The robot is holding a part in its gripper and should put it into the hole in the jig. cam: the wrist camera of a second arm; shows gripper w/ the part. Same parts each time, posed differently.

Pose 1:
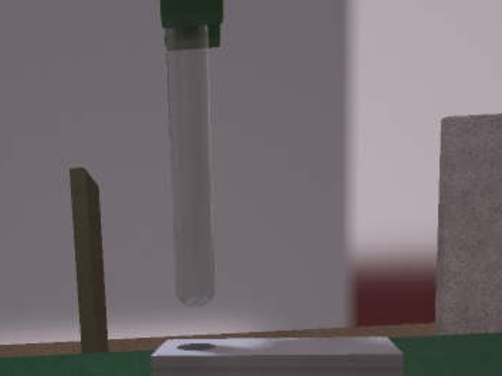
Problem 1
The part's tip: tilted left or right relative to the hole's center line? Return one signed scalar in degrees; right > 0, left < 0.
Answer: 0

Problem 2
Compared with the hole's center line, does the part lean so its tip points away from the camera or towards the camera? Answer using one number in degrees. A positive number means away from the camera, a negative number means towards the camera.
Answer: 0

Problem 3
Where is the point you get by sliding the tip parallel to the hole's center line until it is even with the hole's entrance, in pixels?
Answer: (197, 346)

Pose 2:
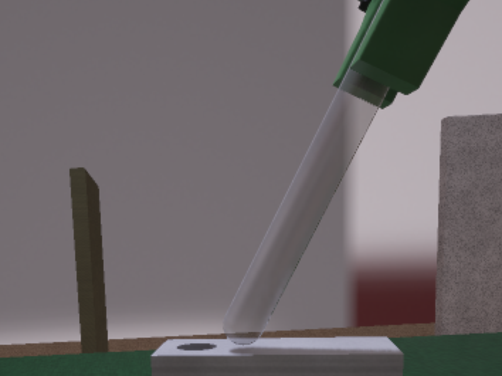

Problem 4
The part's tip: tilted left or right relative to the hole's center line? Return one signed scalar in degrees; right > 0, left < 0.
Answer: -28

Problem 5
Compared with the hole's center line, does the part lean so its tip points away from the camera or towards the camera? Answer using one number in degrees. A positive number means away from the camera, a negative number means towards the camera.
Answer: +1

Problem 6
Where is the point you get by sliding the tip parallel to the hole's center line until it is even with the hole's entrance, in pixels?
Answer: (234, 350)

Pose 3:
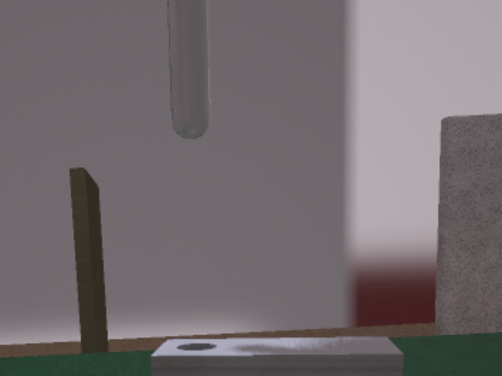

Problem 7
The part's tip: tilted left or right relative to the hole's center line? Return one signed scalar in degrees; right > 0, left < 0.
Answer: 0

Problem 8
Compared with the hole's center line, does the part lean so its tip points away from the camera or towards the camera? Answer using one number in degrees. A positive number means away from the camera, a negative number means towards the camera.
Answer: 0

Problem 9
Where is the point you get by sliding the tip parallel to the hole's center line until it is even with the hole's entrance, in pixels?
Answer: (198, 342)

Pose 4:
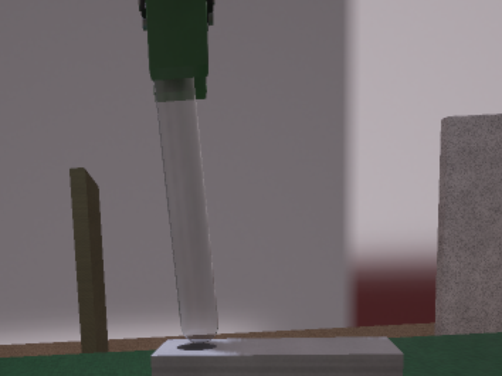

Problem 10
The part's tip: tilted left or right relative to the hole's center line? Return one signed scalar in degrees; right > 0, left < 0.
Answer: +4

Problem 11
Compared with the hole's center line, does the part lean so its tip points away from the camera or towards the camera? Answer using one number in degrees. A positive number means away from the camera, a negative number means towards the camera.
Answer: -2

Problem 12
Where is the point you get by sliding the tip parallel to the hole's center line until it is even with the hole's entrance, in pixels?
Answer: (201, 343)

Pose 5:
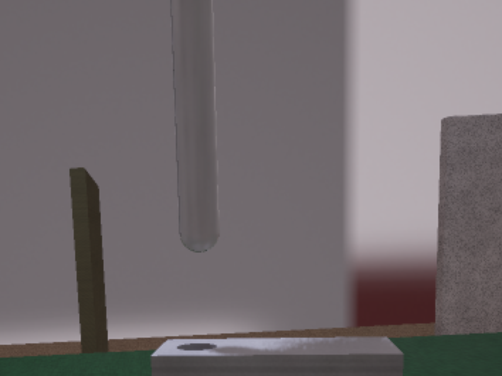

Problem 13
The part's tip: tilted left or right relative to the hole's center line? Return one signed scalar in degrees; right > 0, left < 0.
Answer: 0

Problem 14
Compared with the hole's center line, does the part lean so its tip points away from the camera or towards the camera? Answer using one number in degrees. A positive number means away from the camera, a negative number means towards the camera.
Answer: 0

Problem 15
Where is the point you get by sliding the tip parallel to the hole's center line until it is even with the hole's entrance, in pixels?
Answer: (203, 346)

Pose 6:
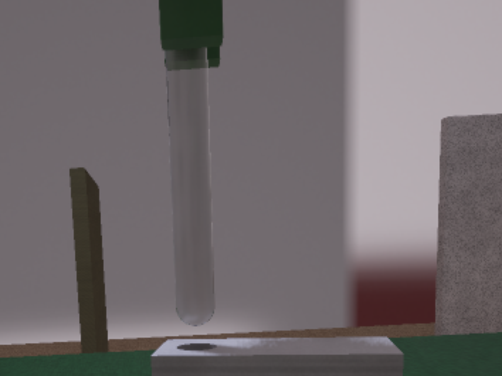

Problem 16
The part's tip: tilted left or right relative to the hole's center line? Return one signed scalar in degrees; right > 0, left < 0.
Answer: 0

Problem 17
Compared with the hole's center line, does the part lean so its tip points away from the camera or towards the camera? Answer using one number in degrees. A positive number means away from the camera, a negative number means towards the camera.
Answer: 0

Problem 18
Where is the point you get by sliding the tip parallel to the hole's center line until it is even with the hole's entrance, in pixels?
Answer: (196, 346)

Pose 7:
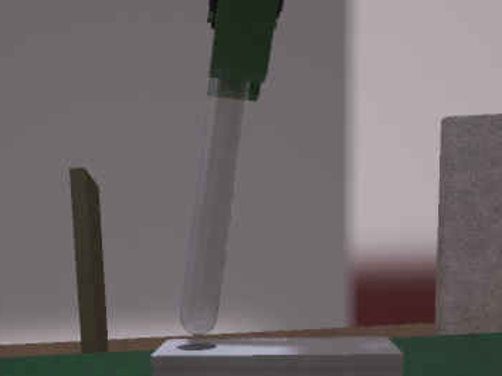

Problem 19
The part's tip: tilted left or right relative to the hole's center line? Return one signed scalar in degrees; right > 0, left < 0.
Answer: -10

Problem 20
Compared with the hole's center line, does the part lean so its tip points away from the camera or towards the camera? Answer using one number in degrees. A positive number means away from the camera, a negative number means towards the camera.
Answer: -2

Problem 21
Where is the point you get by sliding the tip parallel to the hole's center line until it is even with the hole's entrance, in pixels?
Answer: (196, 340)

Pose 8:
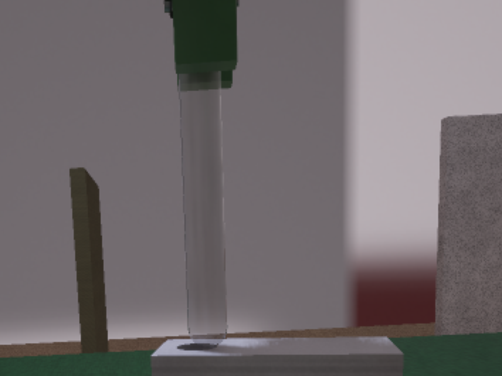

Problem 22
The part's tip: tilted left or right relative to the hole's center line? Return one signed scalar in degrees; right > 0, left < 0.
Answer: 0

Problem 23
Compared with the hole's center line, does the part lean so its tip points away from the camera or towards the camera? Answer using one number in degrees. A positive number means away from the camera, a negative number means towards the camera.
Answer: -1

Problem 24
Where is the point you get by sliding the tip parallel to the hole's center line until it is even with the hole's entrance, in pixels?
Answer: (208, 347)
